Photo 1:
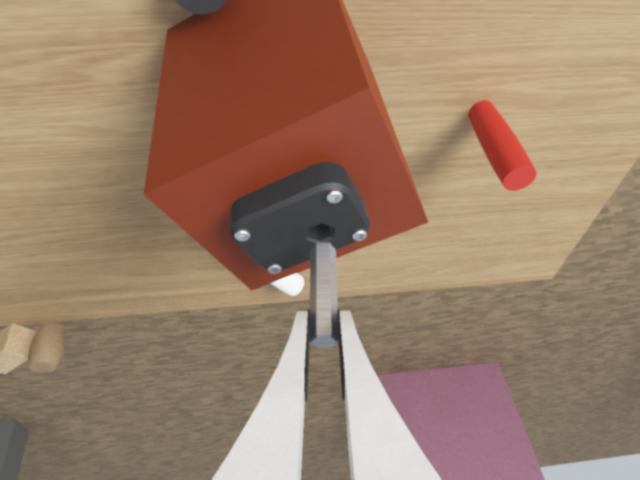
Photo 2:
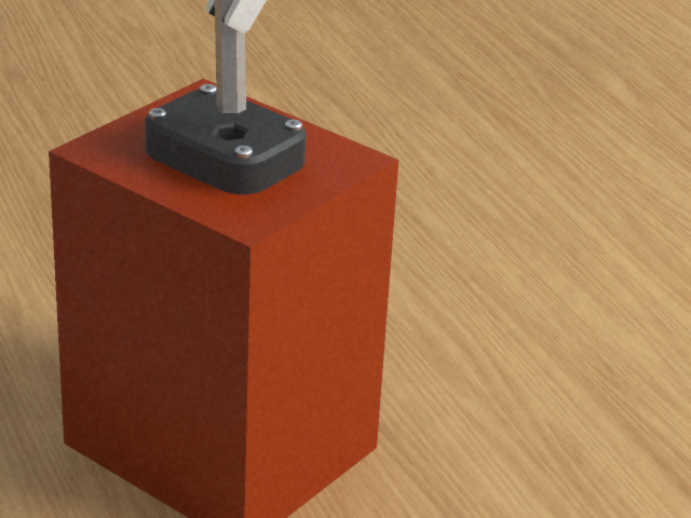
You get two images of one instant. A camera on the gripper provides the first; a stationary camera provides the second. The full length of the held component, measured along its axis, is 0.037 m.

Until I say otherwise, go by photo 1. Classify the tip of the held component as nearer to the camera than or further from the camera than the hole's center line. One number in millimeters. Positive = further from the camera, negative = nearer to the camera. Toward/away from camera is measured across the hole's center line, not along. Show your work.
Photo 1: tip at (322, 248), hole at (320, 233)
Photo 2: tip at (231, 110), hole at (230, 131)
Let g be the gap along the axis, d the offset away from photo 1's camera, and s the offset to the right in photo 1
s ≈ -0.1 mm
In photo 1 it looks 5.3 mm out along the axis: 0.76 g + 0.64 d = 5.3
In photo 2 it looks 6.5 mm out along the axis: 0.88 g - 0.24 d - 0.4 s = 6.5
Solving: g = 7.3 mm, d = -0.3 mm
Answer: -0.3
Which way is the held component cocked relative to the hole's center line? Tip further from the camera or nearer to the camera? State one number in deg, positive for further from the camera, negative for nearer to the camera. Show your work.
Tip at (322, 248)
30 mm back along its center line: (323, 322)
If it were straight, that would be at (335, 322)
The difference has a component of 1.8 px nearer to the camera
At about 1.6 px/mm, that's 1.8 / 1.6 = 1.1 mm
Its back end leans asin(1.1 / 30) = 2° that way, so its tip points further from the camera
Answer: 2
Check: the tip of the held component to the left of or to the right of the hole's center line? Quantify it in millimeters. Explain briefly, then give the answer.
Tip at (322, 248), hole at (320, 233)
Gap along the axis ≈ 7.2 mm
Pushed straight in, it lands at (320, 233)
Its miss has a component of 0.4 px to the left
Scale that way ≈ 2.75 px/mm
Offset = 0.4 / 2.75 = 0.1 mm
Answer: 0.1 mm left
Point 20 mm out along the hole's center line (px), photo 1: (328, 278)
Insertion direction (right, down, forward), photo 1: [-0.13, -0.76, 0.63]
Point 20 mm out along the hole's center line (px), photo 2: (231, 73)
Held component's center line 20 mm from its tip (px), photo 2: (230, 47)
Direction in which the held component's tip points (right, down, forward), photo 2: [-0.01, 0.90, 0.43]
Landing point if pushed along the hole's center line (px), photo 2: (231, 131)
